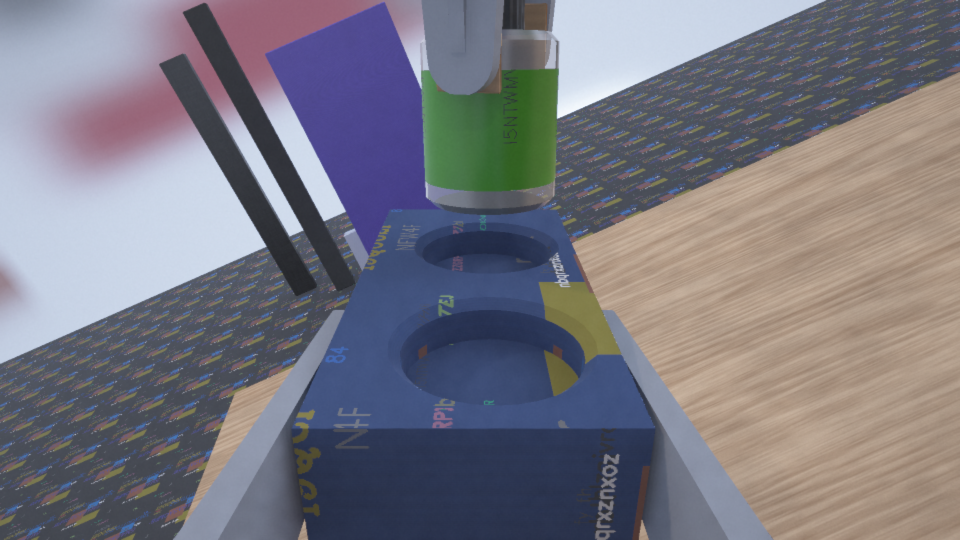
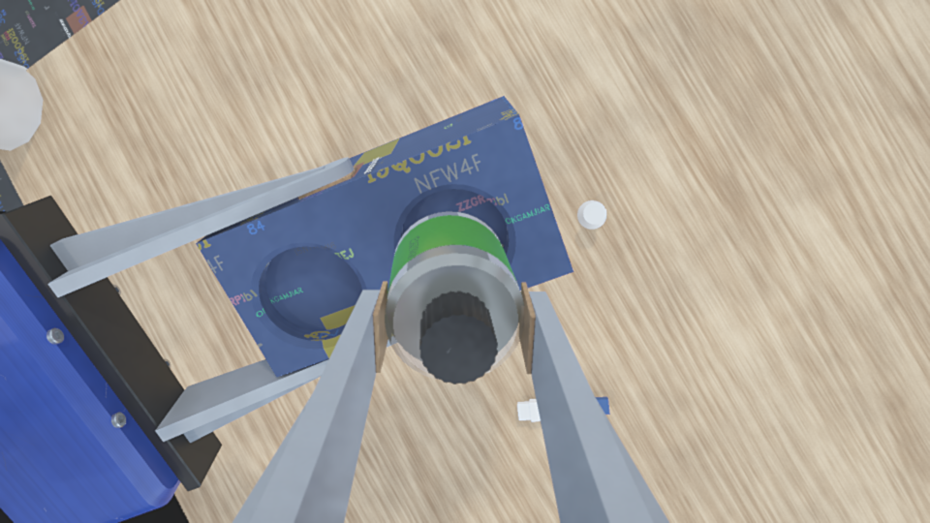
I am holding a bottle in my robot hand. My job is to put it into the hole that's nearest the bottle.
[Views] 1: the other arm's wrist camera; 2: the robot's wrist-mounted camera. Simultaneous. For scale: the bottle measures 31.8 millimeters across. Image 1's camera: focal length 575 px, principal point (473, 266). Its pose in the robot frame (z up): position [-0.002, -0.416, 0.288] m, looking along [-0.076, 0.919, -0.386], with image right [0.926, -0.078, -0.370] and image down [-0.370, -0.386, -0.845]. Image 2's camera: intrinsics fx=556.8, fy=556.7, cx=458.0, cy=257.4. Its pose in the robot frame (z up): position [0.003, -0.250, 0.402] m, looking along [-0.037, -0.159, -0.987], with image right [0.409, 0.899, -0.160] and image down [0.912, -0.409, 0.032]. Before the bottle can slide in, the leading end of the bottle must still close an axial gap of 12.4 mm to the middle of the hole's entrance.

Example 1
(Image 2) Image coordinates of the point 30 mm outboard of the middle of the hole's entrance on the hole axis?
(454, 283)
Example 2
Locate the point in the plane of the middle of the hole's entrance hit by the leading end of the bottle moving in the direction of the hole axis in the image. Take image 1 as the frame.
(489, 247)
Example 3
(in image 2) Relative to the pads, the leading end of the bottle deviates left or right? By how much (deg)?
left, 3 degrees
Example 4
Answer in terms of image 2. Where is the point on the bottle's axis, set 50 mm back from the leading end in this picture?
(458, 347)
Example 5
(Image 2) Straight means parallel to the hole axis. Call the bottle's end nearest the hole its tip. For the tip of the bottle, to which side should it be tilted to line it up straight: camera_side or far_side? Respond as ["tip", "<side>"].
["tip", "camera_side"]
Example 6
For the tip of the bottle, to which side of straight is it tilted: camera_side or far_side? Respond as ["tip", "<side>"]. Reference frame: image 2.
["tip", "far_side"]
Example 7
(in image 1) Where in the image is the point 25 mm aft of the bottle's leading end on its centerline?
(489, 97)
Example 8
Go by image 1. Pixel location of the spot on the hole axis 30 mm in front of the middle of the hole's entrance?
(487, 128)
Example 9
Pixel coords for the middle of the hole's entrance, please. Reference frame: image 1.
(486, 245)
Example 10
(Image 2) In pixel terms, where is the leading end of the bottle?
(449, 263)
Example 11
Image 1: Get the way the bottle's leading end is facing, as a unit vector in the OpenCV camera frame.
[0.01, 0.94, 0.33]
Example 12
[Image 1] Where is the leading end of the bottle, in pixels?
(489, 201)
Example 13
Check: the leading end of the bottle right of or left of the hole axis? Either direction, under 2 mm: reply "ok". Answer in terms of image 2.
ok
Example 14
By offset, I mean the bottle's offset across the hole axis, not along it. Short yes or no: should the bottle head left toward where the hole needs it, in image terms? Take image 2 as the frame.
No
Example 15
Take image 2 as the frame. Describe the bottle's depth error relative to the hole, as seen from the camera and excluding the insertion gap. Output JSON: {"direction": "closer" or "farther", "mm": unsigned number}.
{"direction": "farther", "mm": 1.5}
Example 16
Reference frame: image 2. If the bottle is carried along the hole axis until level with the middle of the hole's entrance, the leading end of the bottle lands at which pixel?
(449, 248)
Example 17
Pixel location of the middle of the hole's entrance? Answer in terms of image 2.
(454, 243)
